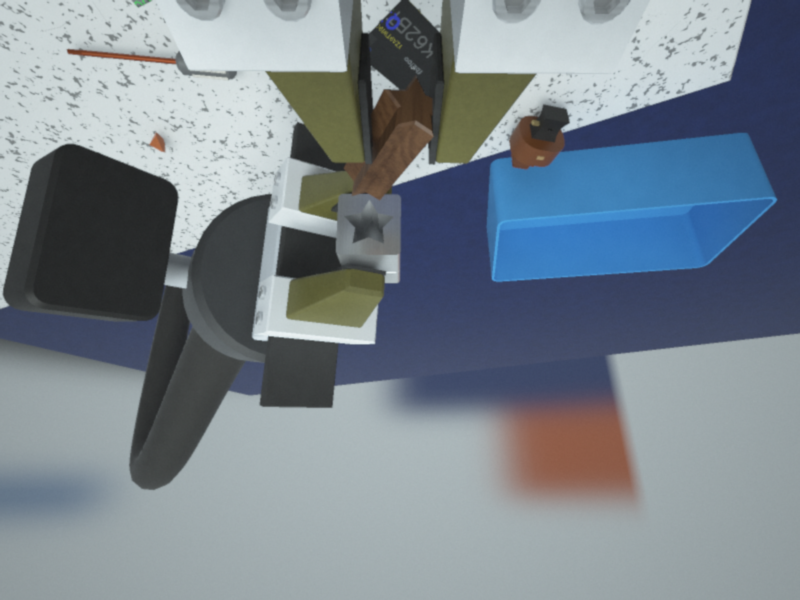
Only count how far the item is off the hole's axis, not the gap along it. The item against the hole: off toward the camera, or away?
away
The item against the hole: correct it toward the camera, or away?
toward the camera
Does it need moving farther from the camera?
No.
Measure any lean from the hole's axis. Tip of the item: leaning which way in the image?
Left
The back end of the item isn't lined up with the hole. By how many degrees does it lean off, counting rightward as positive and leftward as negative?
+18°
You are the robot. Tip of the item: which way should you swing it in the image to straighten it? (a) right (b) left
a
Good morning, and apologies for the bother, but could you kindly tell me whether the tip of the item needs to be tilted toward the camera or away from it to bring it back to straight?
Toward
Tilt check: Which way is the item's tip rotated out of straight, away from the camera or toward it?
The tip is rotated 11° away from the camera.
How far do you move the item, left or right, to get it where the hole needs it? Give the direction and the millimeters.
0.8 mm left
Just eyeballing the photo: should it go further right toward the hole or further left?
It should go further left.
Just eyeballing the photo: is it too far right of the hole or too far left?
It's too far right.
